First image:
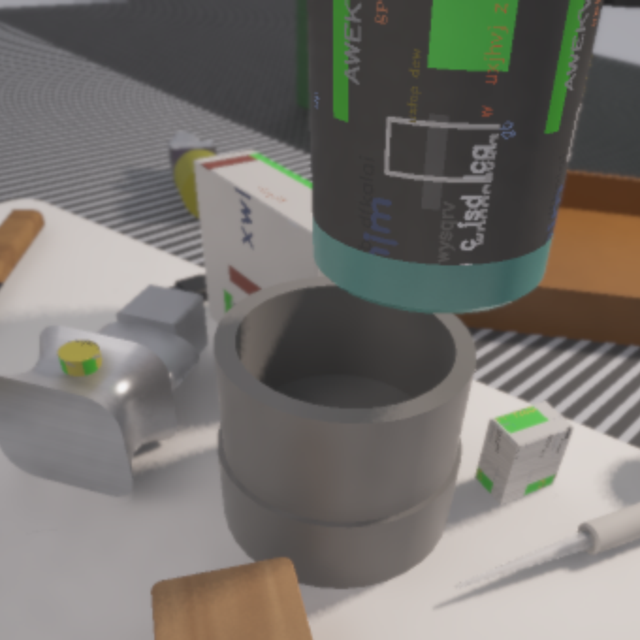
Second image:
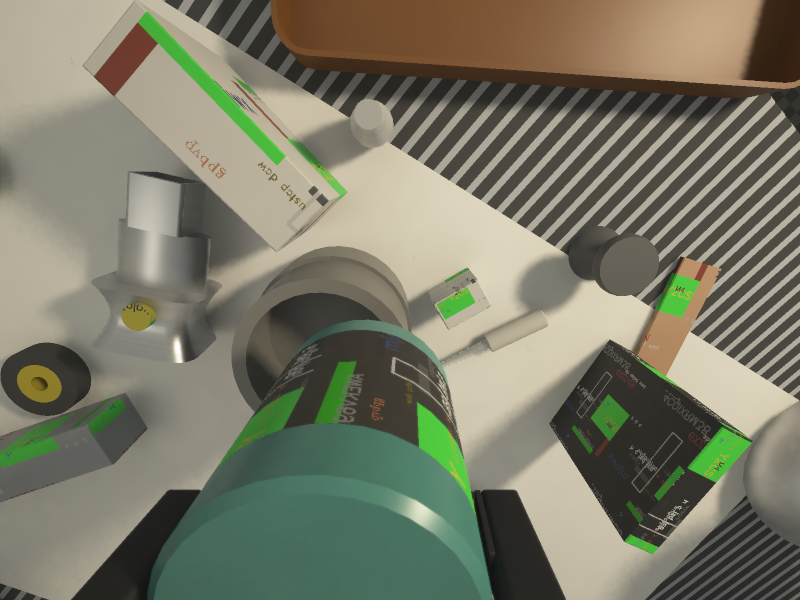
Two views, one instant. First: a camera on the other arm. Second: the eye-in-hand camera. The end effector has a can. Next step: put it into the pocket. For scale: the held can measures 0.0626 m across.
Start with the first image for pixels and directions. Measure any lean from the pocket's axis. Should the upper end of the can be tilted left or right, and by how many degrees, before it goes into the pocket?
Right, 2 degrees

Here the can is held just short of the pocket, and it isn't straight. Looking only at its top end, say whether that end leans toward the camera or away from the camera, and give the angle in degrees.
Away from the camera, 2°

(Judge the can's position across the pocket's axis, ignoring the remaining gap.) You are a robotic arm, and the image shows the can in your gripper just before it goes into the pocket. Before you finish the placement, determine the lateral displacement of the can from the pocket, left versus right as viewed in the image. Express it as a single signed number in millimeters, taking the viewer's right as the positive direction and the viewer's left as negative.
+20.8 mm

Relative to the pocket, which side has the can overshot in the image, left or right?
Right
